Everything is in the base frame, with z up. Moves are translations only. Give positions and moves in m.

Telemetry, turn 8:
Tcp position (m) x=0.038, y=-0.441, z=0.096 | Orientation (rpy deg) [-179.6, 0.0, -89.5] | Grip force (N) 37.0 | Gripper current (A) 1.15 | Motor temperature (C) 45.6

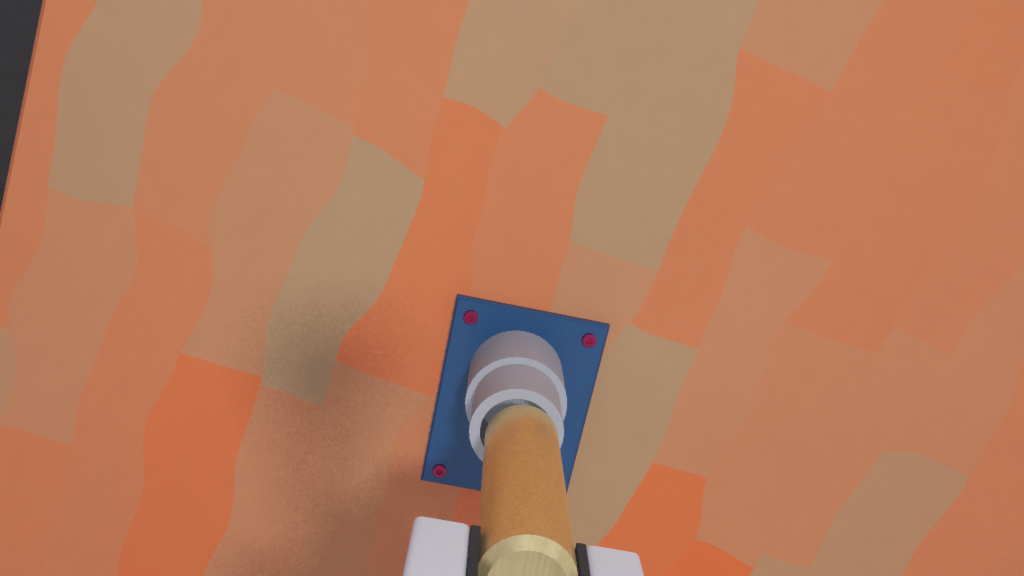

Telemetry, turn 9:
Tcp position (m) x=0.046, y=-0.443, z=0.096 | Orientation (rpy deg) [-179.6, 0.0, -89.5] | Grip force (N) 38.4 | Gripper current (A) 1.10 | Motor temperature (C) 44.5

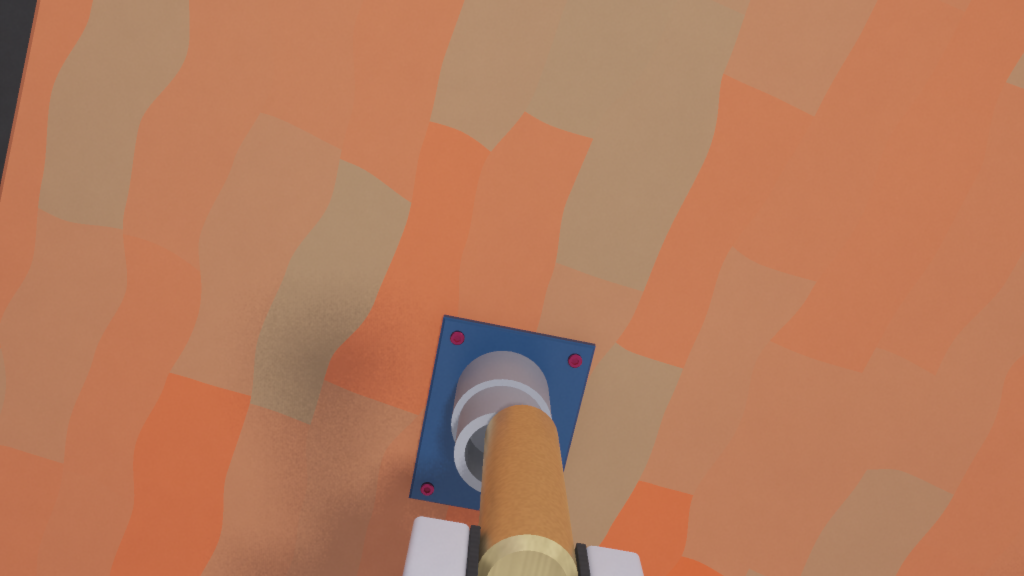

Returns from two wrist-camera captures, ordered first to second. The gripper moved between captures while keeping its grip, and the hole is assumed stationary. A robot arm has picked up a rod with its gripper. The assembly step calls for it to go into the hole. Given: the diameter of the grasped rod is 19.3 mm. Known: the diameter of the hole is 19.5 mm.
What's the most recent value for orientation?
[-179.6, 0.0, -89.5]

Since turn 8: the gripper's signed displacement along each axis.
x=0.008, y=-0.002, z=0.000
